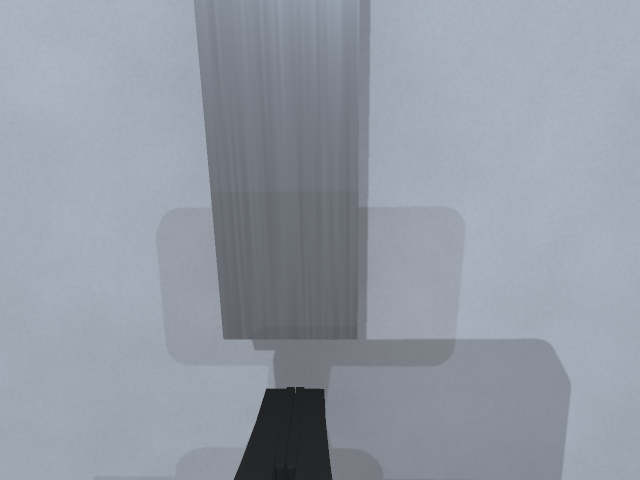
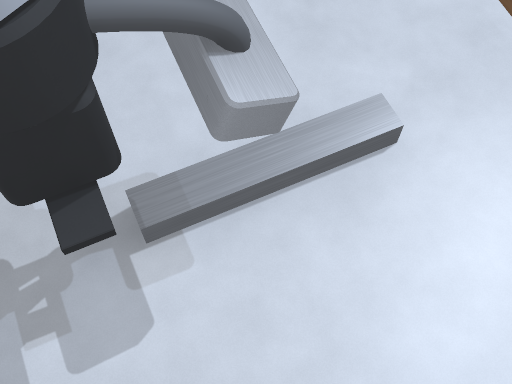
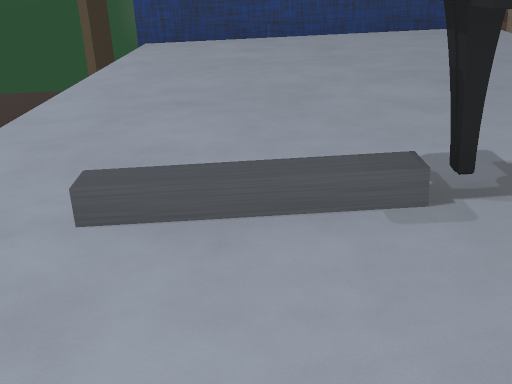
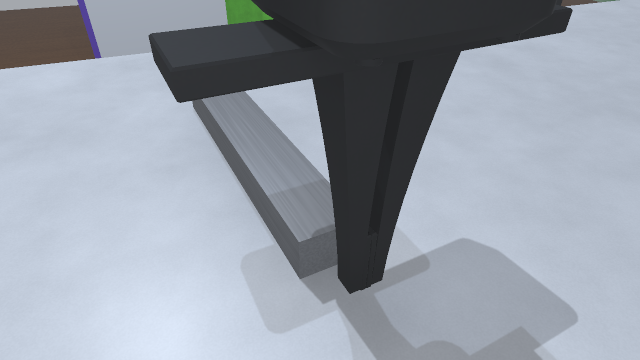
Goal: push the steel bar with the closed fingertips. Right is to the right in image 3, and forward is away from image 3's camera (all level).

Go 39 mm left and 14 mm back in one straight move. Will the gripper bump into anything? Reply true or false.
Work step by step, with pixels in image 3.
Path of the gripper's tip: (461, 170) to (388, 184)
Height above the table: 12 mm to 12 mm
After 18 mm, a finger hits the steel bar at (422, 174).
Answer: true
